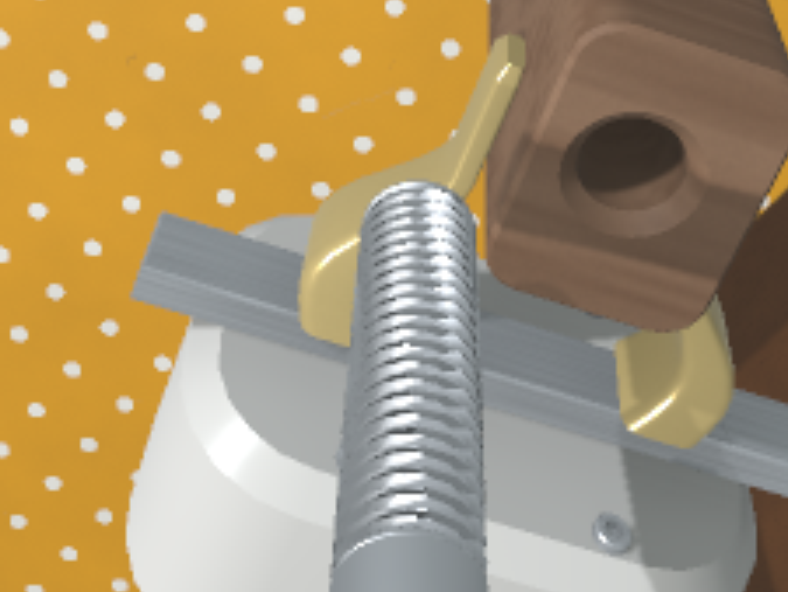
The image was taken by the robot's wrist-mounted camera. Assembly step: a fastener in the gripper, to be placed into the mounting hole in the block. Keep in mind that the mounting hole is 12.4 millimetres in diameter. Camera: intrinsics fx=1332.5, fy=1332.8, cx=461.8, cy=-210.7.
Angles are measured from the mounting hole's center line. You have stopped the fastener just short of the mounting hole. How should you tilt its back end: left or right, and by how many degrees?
Left, 2°
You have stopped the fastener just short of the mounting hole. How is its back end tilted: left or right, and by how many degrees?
Right, 2°
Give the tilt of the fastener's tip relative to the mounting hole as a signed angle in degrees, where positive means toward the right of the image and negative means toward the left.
-2°
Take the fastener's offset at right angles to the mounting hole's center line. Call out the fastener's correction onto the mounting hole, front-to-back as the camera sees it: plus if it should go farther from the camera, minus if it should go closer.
+2 mm
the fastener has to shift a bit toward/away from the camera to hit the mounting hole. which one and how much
away, 2 mm
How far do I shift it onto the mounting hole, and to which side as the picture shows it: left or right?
23 mm to the right
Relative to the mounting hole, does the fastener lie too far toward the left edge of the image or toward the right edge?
It lies too far toward the left edge.
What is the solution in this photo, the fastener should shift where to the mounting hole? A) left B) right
B
